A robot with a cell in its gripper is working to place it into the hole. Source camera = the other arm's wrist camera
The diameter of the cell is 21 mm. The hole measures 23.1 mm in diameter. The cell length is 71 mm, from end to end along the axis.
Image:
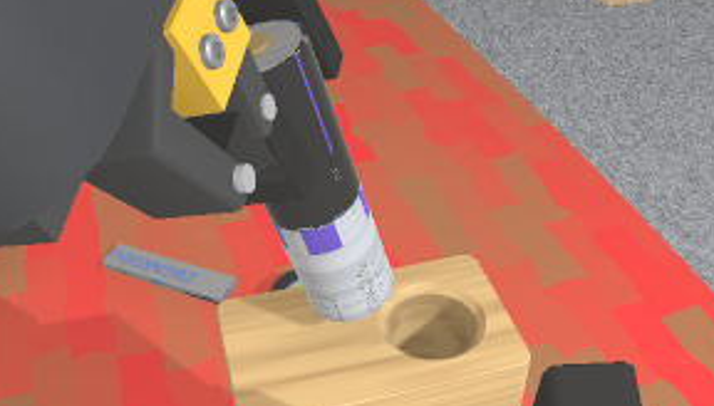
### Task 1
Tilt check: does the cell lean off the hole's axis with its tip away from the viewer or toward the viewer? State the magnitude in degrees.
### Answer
Away, 6°

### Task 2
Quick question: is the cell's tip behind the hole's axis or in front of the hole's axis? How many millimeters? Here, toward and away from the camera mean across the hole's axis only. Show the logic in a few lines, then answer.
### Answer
Tip at (351, 289), hole at (431, 319)
Gap along the axis ≈ 9.4 mm
Pushed straight in, it lands at (352, 316)
Its miss has a component of 1.8 px away from the viewer
Scale that way ≈ 2.86 px/mm
Offset = 1.8 / 2.86 = 0.6 mm
Answer: Behind, 0.6 mm
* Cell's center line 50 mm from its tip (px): (286, 129)
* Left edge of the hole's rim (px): (385, 318)
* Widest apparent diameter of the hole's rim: 93 px
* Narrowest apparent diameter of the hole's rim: 66 px
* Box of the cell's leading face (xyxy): [310, 257, 393, 323]
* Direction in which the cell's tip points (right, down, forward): [0.24, 0.72, 0.65]
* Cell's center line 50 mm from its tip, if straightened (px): (348, 110)
